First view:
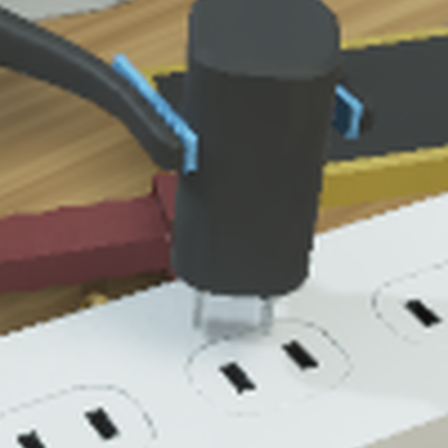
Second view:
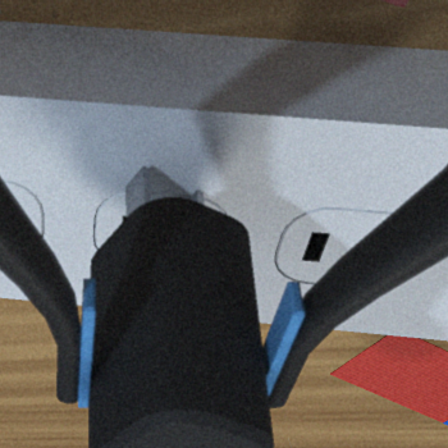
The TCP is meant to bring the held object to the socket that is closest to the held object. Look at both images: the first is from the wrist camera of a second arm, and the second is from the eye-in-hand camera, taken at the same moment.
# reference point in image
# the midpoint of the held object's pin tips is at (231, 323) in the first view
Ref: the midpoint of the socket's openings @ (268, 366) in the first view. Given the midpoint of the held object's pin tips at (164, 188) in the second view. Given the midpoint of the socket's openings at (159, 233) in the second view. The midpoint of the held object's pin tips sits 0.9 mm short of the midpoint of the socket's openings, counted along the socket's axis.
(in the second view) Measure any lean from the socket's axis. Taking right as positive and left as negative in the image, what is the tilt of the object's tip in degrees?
-5°
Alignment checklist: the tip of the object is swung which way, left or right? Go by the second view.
left
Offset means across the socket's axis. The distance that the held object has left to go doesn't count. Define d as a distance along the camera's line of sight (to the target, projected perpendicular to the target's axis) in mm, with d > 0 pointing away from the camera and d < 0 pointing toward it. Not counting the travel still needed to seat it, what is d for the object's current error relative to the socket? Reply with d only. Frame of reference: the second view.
-13
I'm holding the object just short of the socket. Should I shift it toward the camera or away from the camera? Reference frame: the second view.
I should shift it away from the camera.
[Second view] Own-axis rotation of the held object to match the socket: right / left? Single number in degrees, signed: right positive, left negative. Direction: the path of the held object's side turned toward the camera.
-28
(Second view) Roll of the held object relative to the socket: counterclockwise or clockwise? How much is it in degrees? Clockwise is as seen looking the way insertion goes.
28° clockwise
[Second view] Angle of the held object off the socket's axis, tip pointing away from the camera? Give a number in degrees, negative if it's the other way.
-4
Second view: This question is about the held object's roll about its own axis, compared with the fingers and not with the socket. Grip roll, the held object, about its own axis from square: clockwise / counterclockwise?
clockwise
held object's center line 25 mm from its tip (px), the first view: (244, 210)
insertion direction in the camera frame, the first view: [0.04, 0.76, 0.65]
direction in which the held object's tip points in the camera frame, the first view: [-0.07, 0.75, 0.66]
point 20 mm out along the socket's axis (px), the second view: (154, 305)
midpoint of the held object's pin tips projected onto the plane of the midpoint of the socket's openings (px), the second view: (164, 185)
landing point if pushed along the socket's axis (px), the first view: (231, 326)
